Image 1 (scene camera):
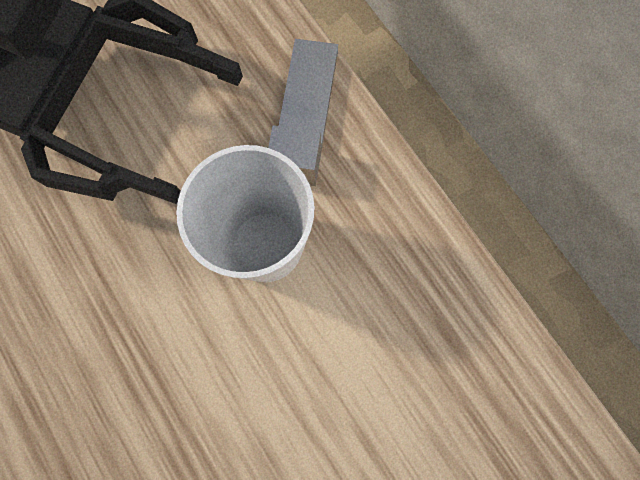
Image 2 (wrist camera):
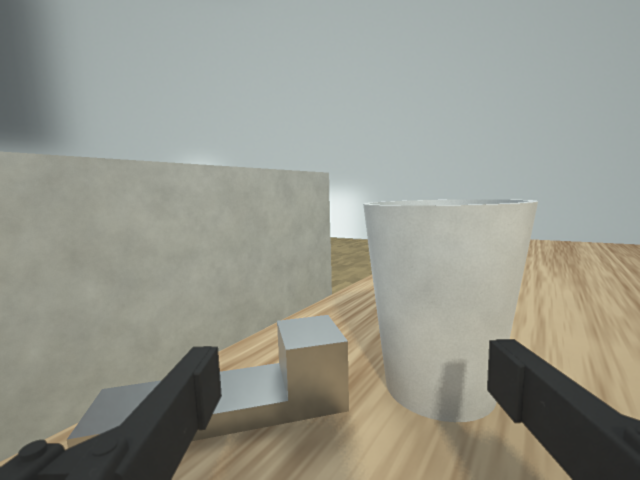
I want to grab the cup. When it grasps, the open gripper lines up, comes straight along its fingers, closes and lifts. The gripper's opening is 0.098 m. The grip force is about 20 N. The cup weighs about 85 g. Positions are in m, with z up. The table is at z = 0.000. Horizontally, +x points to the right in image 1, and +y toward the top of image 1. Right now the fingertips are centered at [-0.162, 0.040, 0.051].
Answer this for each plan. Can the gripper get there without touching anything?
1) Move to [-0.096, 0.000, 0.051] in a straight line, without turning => No.
